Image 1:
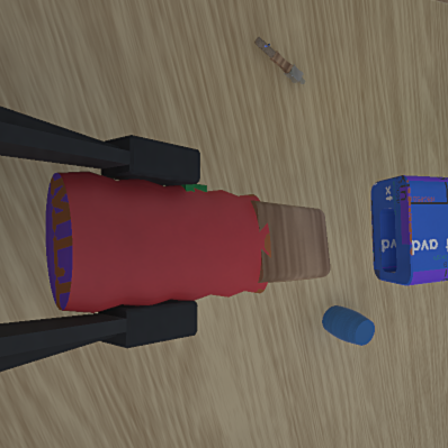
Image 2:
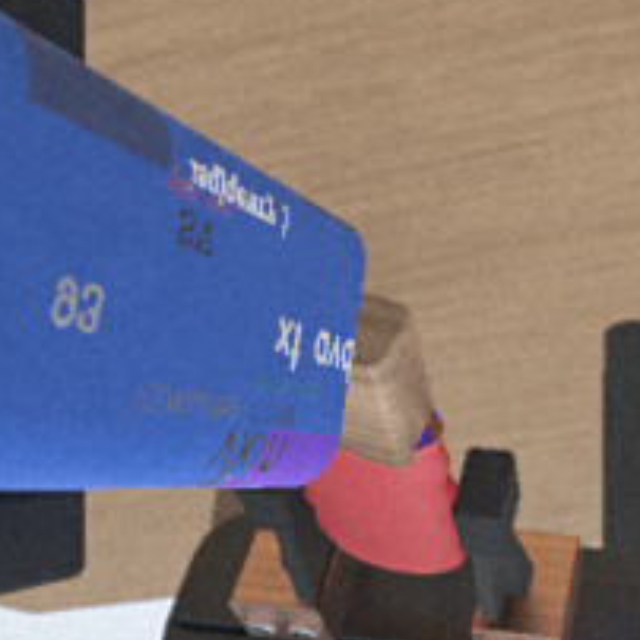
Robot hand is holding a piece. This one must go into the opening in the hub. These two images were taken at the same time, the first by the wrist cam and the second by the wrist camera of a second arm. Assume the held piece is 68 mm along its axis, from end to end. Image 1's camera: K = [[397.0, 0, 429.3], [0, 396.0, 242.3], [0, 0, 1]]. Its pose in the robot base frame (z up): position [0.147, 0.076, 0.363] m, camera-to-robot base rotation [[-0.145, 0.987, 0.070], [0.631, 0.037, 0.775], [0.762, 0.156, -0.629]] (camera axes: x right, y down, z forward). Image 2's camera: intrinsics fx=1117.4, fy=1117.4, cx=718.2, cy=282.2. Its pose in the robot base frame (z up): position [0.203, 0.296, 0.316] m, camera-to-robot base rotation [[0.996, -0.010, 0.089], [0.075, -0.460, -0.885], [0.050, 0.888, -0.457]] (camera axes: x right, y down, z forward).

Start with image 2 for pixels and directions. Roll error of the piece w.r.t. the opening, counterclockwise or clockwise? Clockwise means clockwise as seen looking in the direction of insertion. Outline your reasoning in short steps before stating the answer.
Across its tip, its midline runs from [243, 298] to [396, 337]
Matched to the opening, that would run from [238, 308] to [400, 326]
So it's rolled about 9° counterclockwise
Answer: Counterclockwise
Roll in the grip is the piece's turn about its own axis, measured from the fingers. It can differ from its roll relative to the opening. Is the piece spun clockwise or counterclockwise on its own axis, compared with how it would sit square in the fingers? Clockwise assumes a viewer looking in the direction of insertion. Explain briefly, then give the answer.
Across its tip, its midline runs from [243, 298] to [396, 337]
Square in the fingers, that would run from [238, 308] to [400, 326]
So it's rolled about 9° counterclockwise
Answer: Counterclockwise
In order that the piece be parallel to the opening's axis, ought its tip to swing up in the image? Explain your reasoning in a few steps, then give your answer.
Tip at [319, 317]
50 mm back along its center line: [380, 492]
If it were straight, that would be at [431, 357]
The difference has a component of 142.0 px down in the image
At about 5.83 px/mm, that's 142.0 / 5.83 = 24.4 mm
Its back end leans asin(24.4 / 50) = 29° that way, so its tip points up in the image
Answer: No
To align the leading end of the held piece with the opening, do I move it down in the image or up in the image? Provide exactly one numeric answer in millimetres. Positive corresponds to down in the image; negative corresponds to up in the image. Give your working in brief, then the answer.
Tip at [319, 317], opening at [221, 331]
Gap along the axis ≈ 25.1 mm
Pushed straight in, it lands at [230, 285]
Its miss has a component of 46.3 px up in the image
Scale that way ≈ 8.96 px/mm
Offset = 46.3 / 8.96 = 5.2 mm
Answer: +5.2
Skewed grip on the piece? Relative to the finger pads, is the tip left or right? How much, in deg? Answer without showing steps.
0°
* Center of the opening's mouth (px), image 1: [388, 240]
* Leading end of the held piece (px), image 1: [315, 244]
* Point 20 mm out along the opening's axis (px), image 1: [334, 243]
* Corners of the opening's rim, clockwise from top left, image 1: [379, 209], [394, 207], [397, 273], [382, 271]
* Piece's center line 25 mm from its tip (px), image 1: [251, 243]
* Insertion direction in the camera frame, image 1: [0.84, -0.05, 0.54]
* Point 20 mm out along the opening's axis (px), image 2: [296, 351]
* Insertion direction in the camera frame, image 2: [-0.05, -0.18, -0.98]
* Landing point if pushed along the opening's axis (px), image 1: [381, 240]
